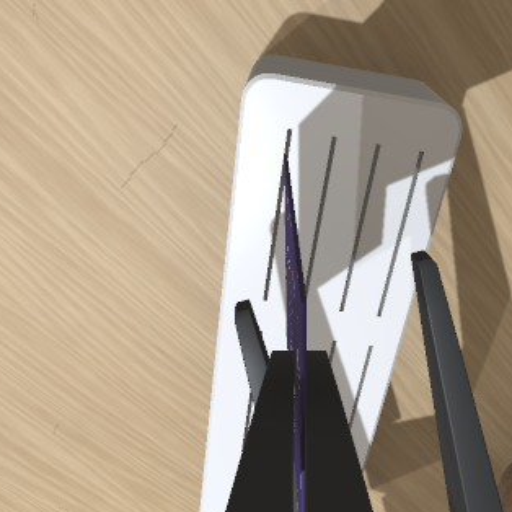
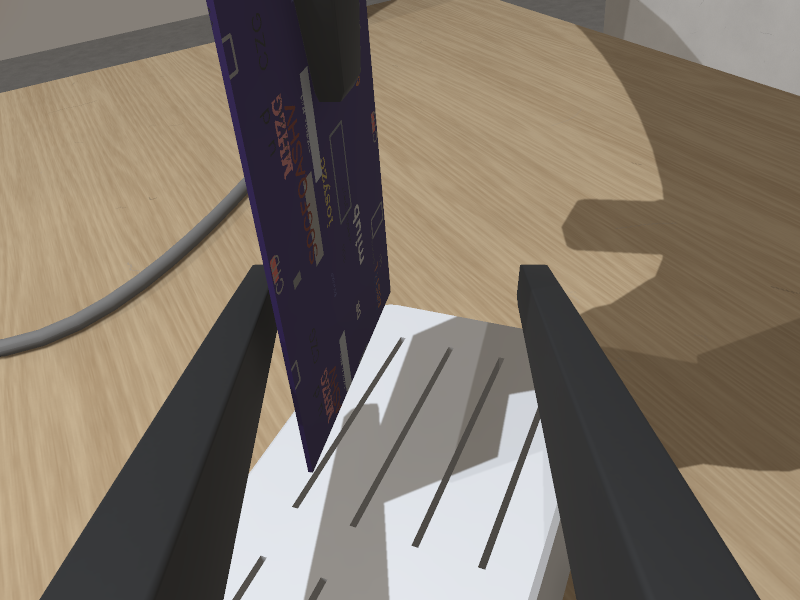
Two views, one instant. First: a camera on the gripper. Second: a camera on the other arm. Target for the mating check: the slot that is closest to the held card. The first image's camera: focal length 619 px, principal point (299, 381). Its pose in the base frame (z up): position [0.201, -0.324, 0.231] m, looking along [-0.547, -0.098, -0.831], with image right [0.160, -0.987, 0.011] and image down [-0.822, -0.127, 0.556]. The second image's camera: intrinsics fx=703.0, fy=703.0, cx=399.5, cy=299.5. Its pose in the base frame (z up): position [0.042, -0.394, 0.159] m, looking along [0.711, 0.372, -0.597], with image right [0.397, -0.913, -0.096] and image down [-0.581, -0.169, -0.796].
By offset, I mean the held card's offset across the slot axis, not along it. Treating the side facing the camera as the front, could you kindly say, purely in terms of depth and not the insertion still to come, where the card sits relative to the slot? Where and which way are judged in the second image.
In front of it
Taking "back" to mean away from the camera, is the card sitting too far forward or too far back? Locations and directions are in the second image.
too far forward
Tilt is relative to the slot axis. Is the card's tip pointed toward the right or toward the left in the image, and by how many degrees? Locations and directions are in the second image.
Toward the left, 1.9°
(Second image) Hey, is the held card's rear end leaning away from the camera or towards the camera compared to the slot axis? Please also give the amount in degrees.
Towards, 1.2°
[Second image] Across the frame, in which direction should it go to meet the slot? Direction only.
left
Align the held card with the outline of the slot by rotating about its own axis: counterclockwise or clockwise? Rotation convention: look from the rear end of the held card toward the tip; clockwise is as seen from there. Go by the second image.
Clockwise
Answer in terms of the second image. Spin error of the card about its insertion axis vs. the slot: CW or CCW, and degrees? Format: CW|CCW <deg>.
CCW 9.2
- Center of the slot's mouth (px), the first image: (276, 221)
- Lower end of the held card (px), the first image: (286, 251)
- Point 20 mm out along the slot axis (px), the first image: (275, 245)
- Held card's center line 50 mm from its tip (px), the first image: (294, 338)
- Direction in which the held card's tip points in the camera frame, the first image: [-0.05, -0.56, 0.83]
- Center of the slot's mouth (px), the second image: (355, 412)
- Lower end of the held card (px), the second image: (355, 369)
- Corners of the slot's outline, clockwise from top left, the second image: (399, 339), (404, 340), (300, 505), (294, 503)
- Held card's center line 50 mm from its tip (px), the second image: (325, 147)
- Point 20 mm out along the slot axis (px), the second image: (342, 345)
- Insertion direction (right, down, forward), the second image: [0.10, 0.80, 0.60]
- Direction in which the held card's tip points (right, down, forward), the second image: [0.06, 0.79, 0.61]
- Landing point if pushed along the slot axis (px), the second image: (365, 424)
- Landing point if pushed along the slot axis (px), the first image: (287, 231)
